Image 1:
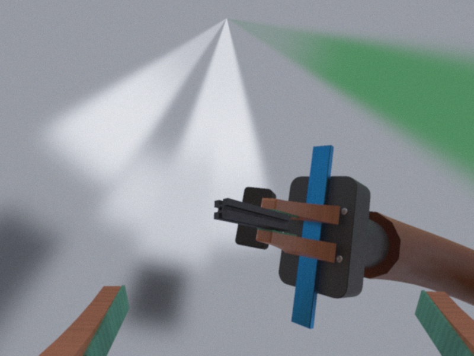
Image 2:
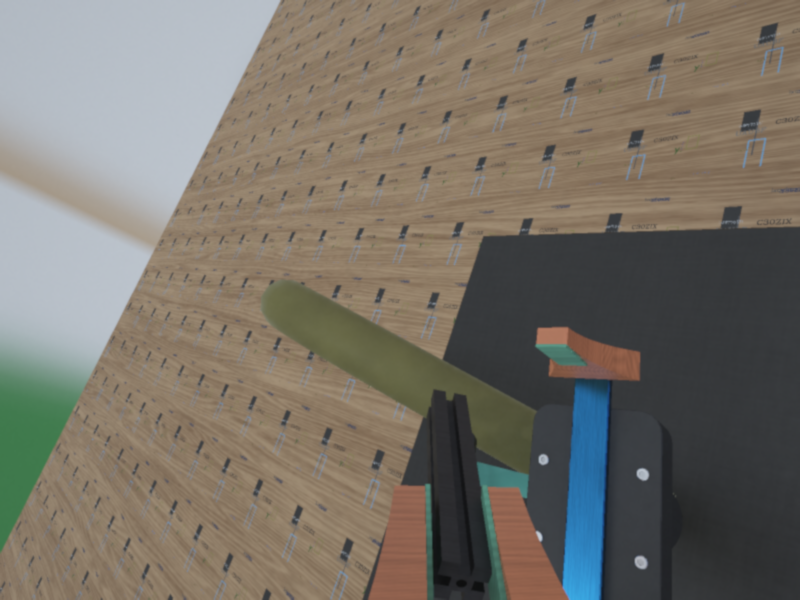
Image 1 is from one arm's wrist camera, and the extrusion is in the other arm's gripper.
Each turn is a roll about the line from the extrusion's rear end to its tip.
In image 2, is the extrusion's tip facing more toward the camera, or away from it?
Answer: away
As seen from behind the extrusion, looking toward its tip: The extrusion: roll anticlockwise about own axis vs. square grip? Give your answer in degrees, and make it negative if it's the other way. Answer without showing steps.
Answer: -12
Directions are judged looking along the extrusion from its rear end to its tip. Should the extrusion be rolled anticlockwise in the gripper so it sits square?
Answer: yes
